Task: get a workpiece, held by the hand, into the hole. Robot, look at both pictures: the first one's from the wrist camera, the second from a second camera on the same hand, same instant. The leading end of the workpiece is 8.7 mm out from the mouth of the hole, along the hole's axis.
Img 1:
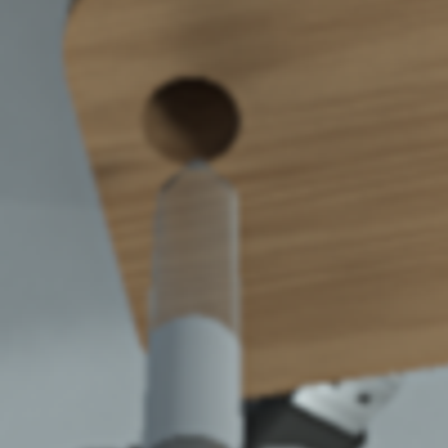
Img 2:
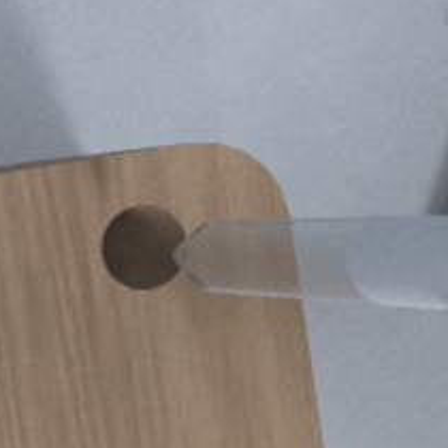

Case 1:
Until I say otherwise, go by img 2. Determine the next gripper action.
It's lined up and straight, so slide it straight in.
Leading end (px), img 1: (197, 168)
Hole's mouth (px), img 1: (191, 121)
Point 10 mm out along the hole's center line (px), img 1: (189, 168)
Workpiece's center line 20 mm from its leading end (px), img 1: (195, 277)
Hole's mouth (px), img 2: (144, 247)
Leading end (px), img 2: (180, 254)
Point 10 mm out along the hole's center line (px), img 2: (193, 248)
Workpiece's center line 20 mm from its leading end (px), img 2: (299, 258)
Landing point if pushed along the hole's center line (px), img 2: (138, 253)
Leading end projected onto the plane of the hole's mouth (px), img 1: (198, 127)
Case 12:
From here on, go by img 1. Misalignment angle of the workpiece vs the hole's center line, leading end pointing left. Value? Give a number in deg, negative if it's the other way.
0
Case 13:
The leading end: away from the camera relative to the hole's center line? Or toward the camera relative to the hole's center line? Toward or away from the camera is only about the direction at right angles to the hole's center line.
Away
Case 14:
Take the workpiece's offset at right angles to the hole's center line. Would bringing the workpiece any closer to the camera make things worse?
No
